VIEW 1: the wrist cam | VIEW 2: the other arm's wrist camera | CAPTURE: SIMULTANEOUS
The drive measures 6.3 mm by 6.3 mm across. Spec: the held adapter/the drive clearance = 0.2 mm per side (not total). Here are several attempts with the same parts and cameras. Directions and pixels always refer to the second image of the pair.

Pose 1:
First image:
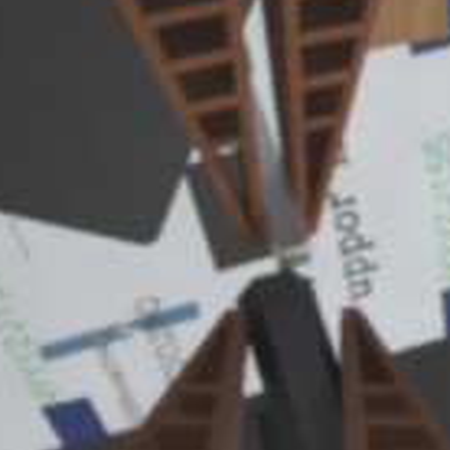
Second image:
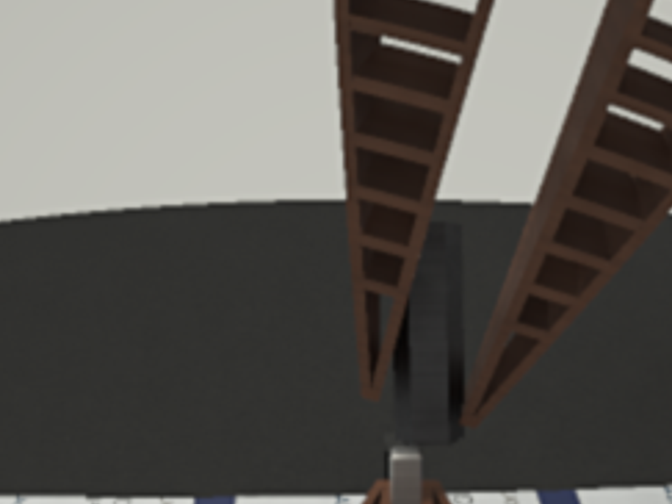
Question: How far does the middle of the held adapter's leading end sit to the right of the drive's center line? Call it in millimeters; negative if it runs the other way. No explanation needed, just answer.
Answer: 5.0
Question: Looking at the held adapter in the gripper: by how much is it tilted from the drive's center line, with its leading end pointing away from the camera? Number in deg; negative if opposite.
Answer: -2
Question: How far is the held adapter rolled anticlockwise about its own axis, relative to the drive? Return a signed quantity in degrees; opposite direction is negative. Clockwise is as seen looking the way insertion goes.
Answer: 0
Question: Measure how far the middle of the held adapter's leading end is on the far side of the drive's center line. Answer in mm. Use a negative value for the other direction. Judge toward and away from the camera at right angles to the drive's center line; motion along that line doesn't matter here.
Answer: 7.1

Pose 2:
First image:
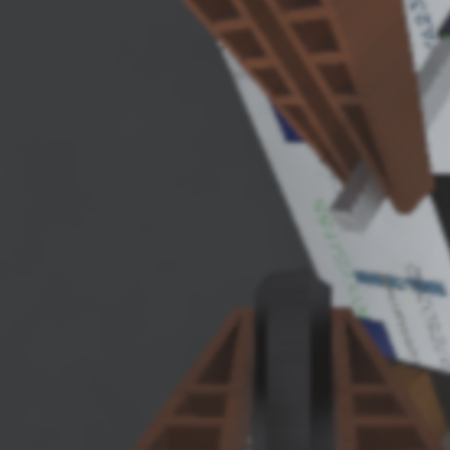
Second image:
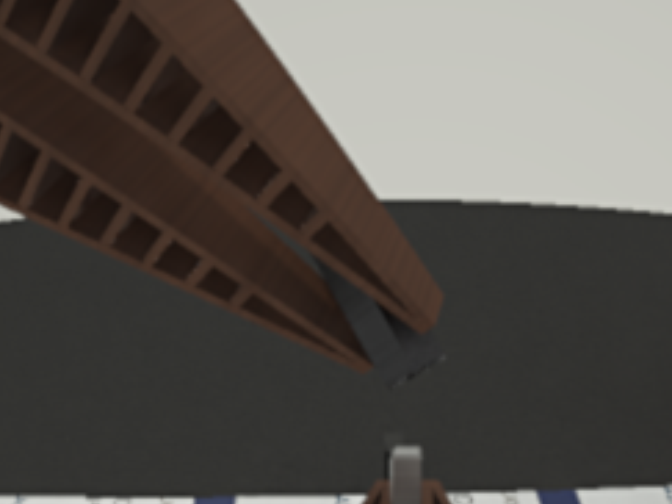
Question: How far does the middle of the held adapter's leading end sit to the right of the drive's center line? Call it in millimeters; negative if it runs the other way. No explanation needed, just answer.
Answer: 2.3
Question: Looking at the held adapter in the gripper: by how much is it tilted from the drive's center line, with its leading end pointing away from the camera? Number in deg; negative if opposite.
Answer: -13
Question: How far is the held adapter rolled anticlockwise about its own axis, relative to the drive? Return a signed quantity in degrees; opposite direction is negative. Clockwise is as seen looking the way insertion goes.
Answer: -30
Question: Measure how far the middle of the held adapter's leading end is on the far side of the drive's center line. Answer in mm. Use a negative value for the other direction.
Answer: -0.5

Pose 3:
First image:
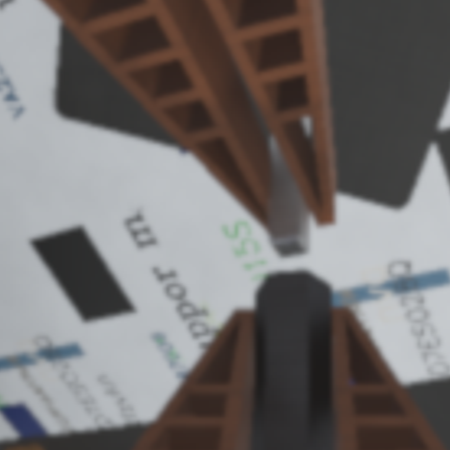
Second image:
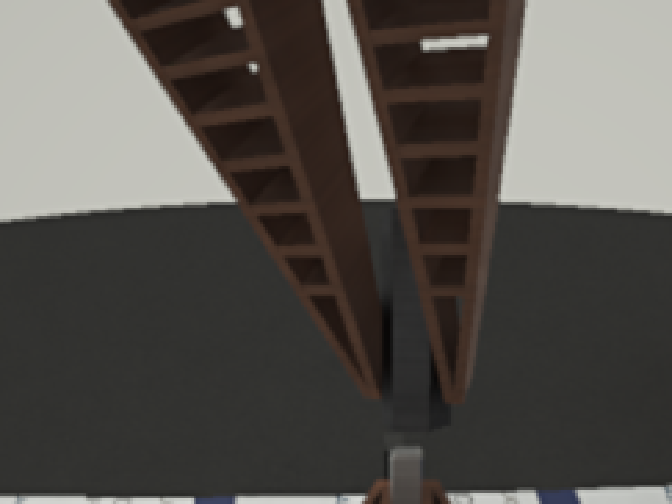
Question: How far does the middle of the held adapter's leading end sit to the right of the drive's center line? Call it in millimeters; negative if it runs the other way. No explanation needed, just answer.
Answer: 2.0
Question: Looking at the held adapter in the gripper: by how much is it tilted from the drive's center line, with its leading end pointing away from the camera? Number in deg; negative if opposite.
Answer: 0
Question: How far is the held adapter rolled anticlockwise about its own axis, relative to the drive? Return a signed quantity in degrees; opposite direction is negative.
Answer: -9
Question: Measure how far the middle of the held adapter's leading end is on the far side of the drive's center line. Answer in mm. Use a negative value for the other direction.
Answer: 7.6

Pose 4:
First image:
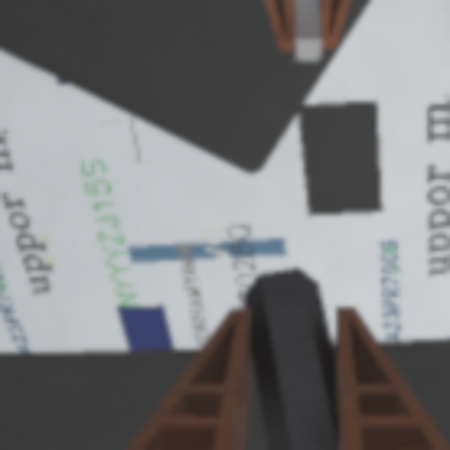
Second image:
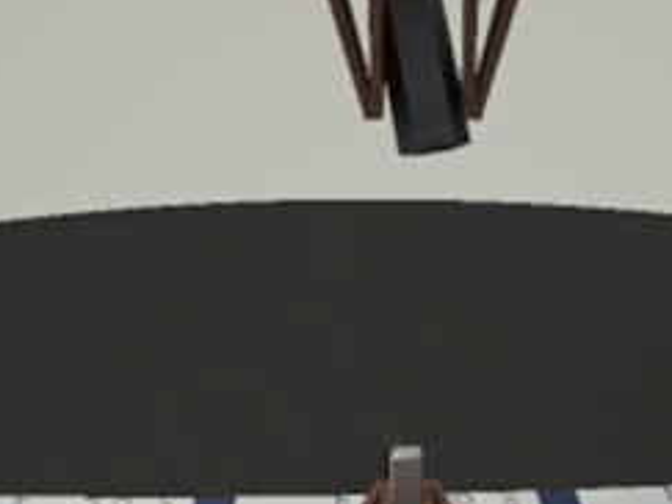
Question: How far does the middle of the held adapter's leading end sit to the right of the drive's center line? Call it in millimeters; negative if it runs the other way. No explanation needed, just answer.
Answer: 5.8
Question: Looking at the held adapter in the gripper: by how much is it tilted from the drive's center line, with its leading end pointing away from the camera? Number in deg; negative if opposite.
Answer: 0
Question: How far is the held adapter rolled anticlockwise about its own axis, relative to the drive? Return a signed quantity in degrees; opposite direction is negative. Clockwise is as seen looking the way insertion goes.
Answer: 0
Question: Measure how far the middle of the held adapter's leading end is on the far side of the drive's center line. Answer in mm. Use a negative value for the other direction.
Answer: 4.9

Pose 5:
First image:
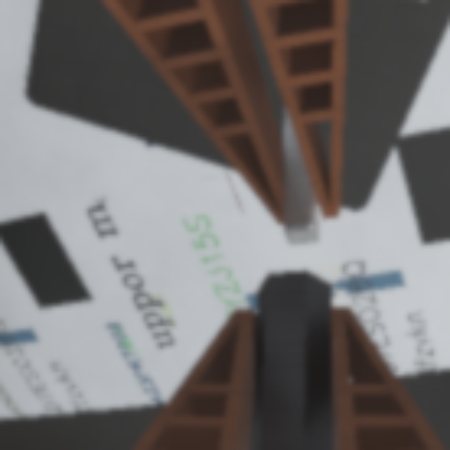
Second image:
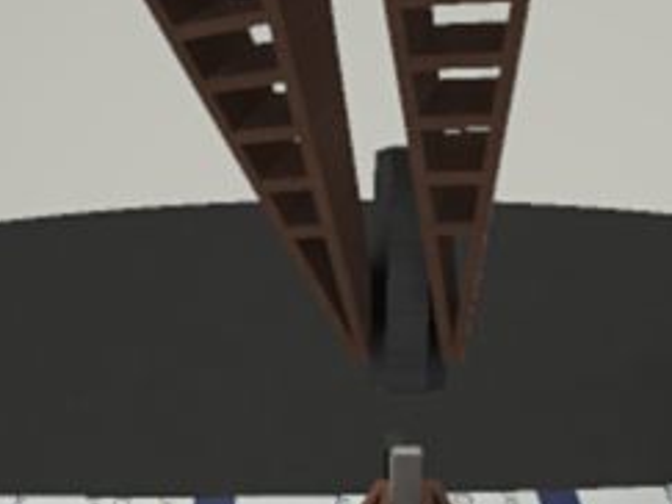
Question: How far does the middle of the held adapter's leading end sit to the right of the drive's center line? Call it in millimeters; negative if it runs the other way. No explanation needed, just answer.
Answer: 0.1
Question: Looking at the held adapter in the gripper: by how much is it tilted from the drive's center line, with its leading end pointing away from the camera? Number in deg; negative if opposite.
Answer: -2
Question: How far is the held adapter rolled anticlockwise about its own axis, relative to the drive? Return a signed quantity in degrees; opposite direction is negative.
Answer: -1
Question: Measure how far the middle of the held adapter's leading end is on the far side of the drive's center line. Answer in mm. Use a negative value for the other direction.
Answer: -4.9

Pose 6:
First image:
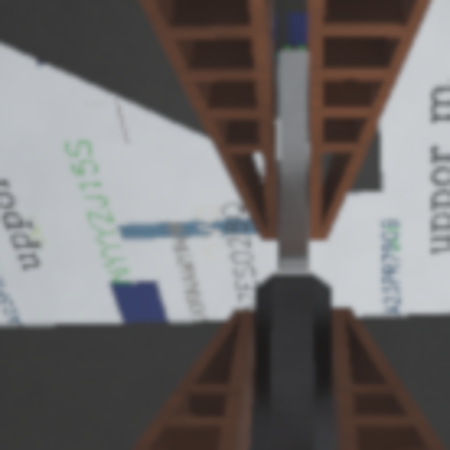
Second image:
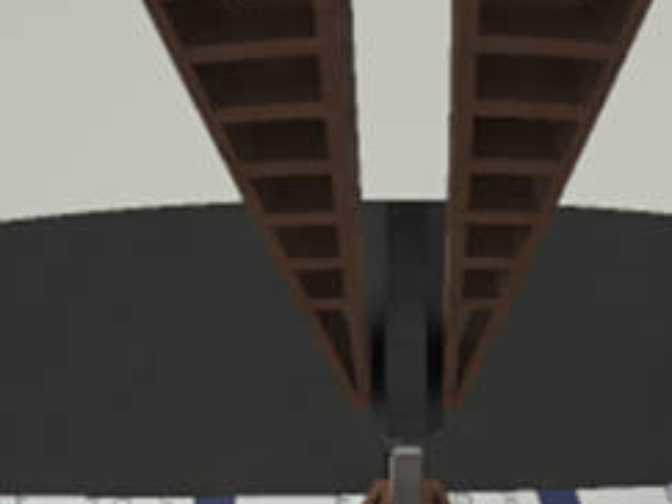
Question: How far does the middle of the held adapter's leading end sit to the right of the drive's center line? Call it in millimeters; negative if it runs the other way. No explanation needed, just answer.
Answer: 0.1
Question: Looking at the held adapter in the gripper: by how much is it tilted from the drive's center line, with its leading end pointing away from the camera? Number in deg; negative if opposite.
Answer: 0
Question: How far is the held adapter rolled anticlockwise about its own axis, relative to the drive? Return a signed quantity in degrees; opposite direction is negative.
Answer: 0
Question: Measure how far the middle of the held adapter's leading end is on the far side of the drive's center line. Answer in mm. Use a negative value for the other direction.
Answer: 0.0
